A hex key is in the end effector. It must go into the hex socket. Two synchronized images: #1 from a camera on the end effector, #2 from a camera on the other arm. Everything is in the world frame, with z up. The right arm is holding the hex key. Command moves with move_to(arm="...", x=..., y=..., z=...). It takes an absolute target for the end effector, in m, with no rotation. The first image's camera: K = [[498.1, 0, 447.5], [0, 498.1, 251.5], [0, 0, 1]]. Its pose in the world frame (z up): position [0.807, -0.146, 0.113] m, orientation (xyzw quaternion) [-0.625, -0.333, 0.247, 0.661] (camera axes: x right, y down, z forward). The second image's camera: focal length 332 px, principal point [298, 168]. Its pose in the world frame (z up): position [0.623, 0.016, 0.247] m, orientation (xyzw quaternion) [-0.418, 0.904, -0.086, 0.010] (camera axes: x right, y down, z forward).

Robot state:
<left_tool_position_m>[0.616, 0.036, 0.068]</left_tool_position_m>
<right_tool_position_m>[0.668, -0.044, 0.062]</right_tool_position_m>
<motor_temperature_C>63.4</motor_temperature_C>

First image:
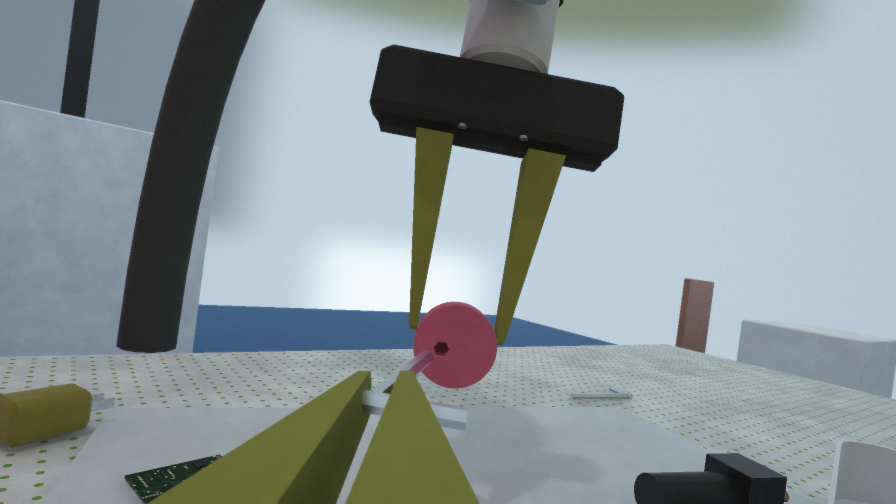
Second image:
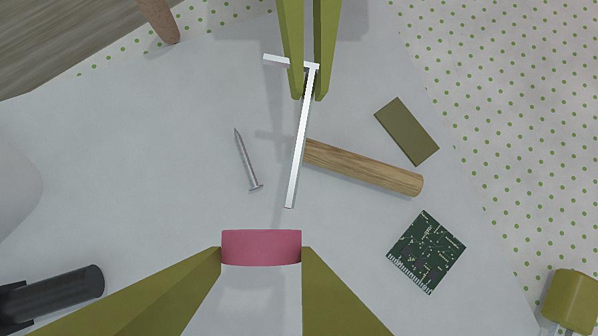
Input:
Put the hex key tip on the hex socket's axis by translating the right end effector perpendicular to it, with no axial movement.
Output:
move_to(arm="right", x=0.672, y=-0.039, z=0.064)

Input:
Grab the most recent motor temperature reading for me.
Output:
63.4 C
